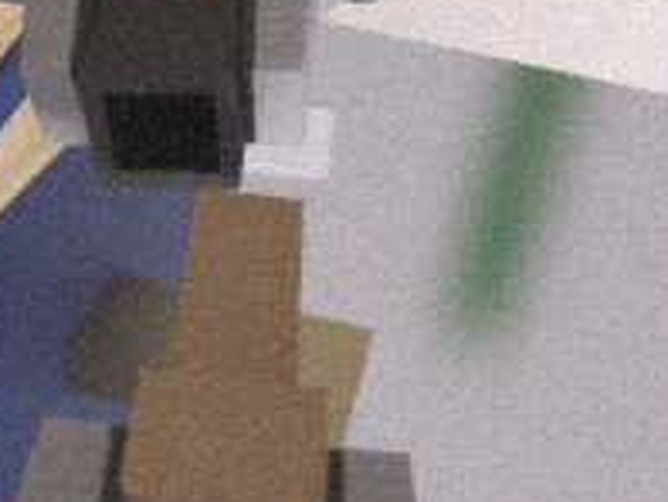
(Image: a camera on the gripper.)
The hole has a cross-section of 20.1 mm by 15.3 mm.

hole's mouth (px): (163, 134)
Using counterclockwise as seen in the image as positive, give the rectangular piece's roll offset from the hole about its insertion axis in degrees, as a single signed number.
-7.1
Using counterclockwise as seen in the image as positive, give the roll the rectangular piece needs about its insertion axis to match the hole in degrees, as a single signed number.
7.1
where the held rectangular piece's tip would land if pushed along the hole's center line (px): (254, 162)
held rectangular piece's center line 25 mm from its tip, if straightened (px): (239, 324)
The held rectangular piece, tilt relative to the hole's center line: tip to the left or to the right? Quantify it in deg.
0.0°
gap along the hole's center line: 0.019 m
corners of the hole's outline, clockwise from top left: (101, 93), (215, 94), (221, 172), (114, 171)
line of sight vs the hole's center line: 32.9°
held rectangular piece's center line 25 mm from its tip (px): (239, 324)
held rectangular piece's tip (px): (248, 226)
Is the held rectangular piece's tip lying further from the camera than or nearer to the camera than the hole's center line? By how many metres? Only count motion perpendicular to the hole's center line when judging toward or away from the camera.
further, 0.002 m
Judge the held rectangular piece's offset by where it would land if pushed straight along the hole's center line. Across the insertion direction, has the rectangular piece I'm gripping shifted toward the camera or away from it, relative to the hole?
It has shifted away from the camera.
